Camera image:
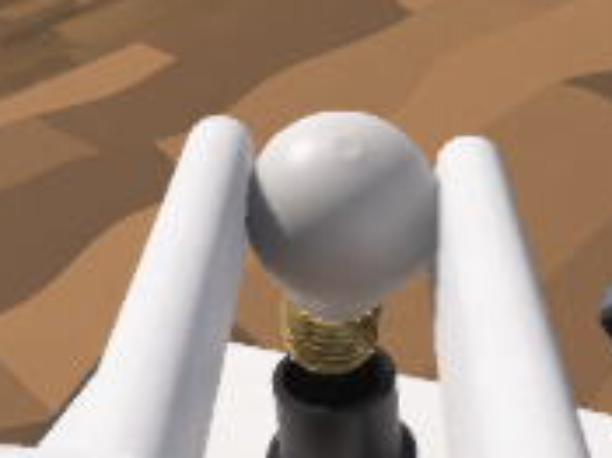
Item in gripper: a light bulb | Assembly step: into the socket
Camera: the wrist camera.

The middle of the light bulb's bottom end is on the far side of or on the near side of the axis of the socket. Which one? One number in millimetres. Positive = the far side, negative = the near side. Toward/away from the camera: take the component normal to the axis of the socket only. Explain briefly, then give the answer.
Leading end at [329, 333], socket at [333, 373]
Gap along the axis ≈ 6.3 mm
Pushed straight in, it lands at [333, 374]
Its miss has a component of 0.7 px to the near side
Scale that way ≈ 5.25 px/mm
Offset = 0.7 / 5.25 = 0.1 mm
Answer: -0.1

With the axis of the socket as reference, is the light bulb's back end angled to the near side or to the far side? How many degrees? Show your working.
If it were straight, the light bulb would be seen about 52° from end-on
It's seen about 32° from end-on
Its back end leans 52 - 32 = 20° to the near side, so its leading end points to the far side
Answer: 20° to the near side

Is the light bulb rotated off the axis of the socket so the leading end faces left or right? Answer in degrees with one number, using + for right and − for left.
-6
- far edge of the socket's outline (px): [330, 340]
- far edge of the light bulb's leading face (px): [327, 293]
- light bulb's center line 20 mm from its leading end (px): [338, 236]
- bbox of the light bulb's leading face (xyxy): [282, 293, 376, 375]
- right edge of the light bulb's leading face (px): [376, 331]
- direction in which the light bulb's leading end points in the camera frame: [-0.05, 0.66, 0.75]
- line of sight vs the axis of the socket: 51°
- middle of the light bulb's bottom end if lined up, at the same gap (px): [329, 332]
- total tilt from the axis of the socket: 22°
